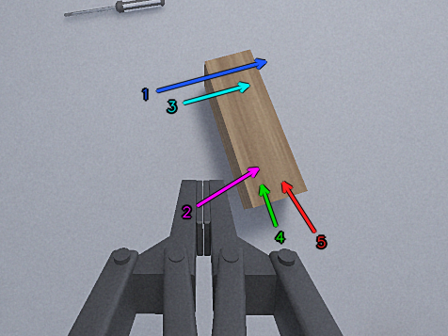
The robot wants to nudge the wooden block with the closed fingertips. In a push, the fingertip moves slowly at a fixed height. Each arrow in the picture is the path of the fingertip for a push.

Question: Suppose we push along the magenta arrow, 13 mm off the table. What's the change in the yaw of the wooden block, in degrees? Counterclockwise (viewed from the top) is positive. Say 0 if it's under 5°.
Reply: 24

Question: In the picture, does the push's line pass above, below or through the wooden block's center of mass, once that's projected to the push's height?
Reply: Below it

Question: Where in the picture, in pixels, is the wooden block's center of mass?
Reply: [247, 129]

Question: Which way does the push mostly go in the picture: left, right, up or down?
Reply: right

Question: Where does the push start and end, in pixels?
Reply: From [198, 205] to [257, 168]
